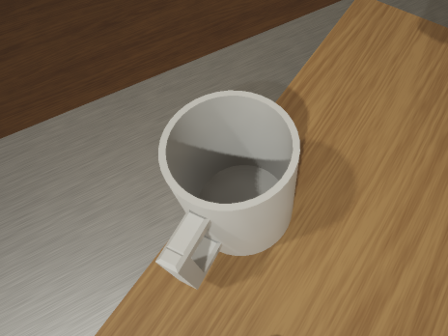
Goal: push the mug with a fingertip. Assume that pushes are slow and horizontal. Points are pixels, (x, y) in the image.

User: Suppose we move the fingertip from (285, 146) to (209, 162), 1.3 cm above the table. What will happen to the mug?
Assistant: It slides, and turns counterclockwise by about 45° (seen from above).
